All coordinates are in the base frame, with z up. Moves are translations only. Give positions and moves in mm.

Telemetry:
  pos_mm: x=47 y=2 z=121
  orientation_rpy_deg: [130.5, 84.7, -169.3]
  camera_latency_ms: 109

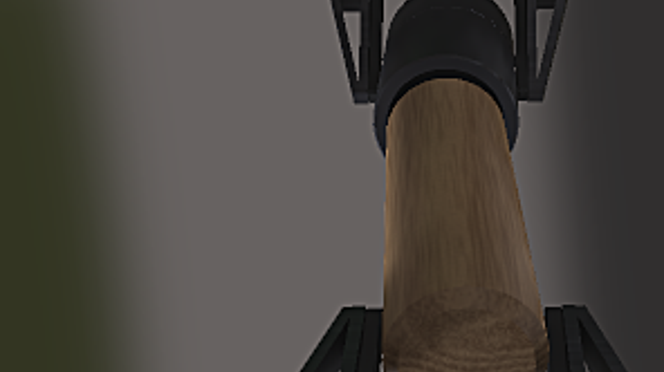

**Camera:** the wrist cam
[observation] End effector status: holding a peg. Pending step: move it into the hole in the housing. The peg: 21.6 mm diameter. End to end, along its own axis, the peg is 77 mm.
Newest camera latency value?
109 ms

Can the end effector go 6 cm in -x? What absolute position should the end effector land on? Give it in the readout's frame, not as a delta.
x=-13 y=2 z=121
